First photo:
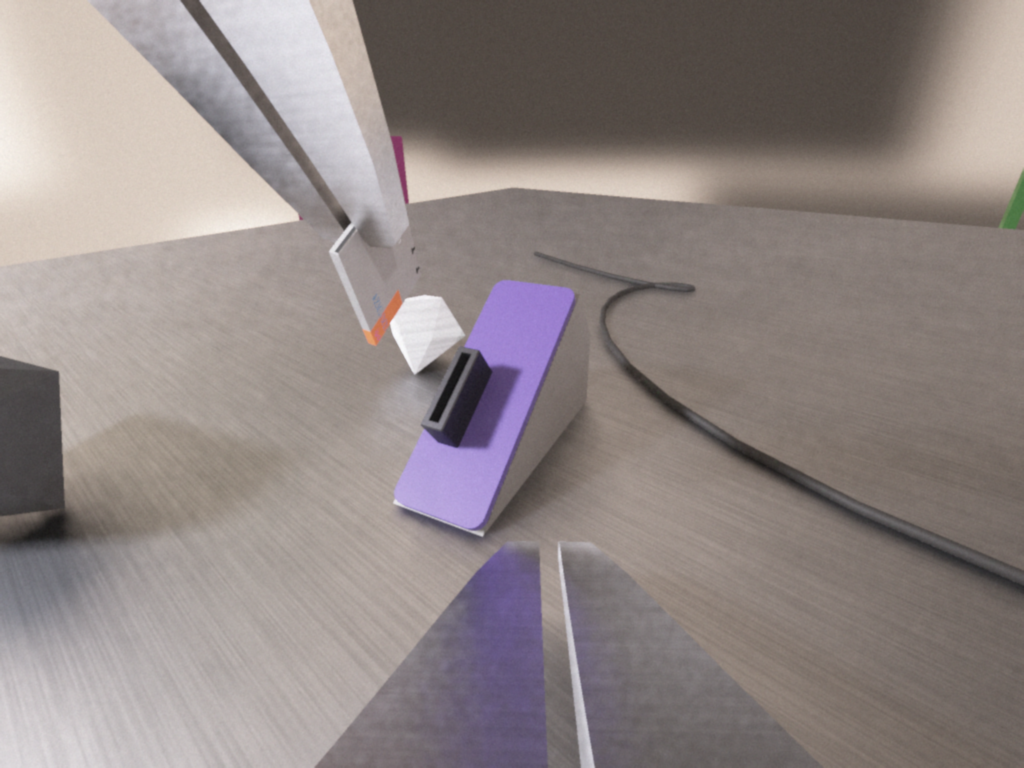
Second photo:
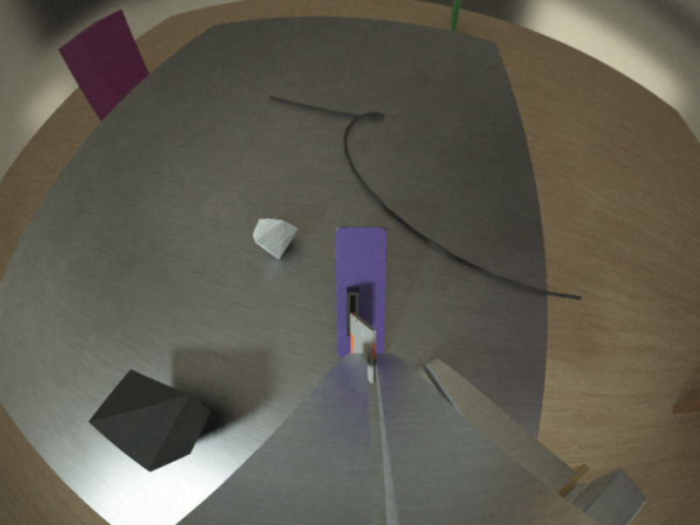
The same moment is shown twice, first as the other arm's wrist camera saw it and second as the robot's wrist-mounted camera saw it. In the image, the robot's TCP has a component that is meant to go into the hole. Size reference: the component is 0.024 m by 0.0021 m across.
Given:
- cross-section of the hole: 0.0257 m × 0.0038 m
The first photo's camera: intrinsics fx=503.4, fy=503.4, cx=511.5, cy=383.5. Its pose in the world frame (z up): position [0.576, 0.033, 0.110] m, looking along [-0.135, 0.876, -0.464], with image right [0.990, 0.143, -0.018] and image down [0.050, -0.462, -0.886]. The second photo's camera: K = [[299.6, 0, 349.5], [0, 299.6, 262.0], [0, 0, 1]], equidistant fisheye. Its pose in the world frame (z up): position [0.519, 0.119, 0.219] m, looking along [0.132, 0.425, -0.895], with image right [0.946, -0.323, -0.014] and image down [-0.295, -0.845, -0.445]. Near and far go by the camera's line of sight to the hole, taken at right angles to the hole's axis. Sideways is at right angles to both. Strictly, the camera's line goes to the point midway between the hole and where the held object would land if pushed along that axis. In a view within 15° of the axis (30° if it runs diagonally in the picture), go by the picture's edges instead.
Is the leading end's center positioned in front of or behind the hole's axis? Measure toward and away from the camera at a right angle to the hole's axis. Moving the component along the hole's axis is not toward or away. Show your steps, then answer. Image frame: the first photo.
The first photo: leading end at [396, 308], hole at [450, 386]
The second photo: leading end at [352, 335], hole at [352, 314]
Let g be the gap along the axis, d the offset away from the first photo's camera, and s the offset to the right in the first photo
s ≈ 1.2 mm
In the first photo it looks 24.2 mm out along the axis: 0.61 g + 0.79 d = 24.2
In the second photo it looks 10.7 mm out along the axis: 0.31 g - 0.5 d - 0.81 s = 10.7
Solving: g = 38.8 mm, d = 0.7 mm
So: behind
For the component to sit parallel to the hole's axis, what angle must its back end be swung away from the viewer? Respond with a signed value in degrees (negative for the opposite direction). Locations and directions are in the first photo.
11
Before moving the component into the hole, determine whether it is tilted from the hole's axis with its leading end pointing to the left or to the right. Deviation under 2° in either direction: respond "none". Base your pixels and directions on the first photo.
left
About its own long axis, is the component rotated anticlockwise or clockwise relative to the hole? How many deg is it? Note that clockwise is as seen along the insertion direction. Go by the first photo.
0°
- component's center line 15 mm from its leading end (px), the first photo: [383, 268]
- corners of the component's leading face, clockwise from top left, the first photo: [414, 273], [421, 275], [376, 346], [368, 343]
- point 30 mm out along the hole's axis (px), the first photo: [408, 332]
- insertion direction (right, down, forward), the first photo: [0.28, 0.49, 0.83]
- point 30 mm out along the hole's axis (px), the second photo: [352, 332]
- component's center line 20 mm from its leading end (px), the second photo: [364, 348]
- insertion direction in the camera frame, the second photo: [0.01, -0.14, 0.99]
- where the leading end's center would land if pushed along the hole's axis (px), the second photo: [352, 312]
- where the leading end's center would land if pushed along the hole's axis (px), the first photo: [452, 382]
